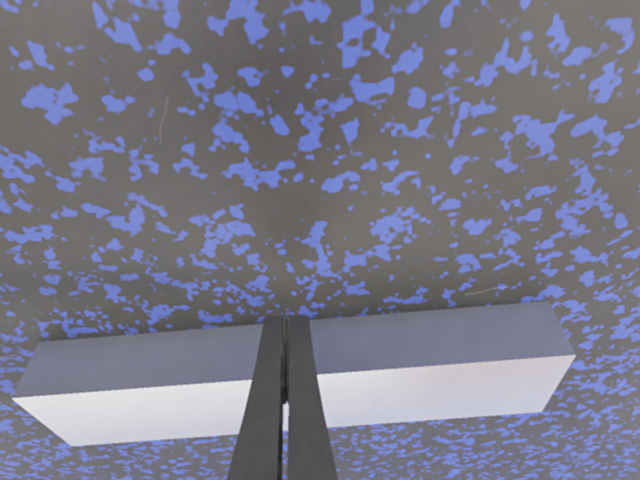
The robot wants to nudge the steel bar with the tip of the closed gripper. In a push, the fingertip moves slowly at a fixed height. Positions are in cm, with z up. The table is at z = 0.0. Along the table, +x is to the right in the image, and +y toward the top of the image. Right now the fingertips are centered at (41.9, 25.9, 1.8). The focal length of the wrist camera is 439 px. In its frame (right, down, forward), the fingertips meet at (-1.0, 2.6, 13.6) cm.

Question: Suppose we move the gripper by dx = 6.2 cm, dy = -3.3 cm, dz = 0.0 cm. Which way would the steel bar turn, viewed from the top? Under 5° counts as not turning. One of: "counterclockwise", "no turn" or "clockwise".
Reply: clockwise

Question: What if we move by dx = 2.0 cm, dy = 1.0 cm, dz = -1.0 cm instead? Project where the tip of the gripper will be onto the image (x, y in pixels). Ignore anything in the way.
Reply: (349, 275)

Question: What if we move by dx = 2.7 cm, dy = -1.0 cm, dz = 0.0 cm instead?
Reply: (372, 337)

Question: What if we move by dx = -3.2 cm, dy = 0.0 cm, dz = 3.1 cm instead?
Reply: (158, 428)
